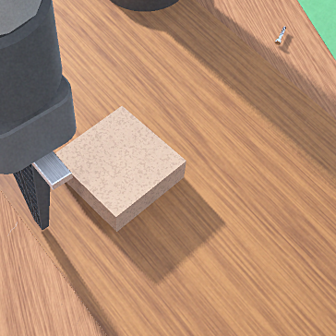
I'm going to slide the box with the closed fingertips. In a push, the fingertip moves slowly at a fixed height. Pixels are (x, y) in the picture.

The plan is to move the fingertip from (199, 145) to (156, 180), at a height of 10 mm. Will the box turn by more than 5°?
Yes.
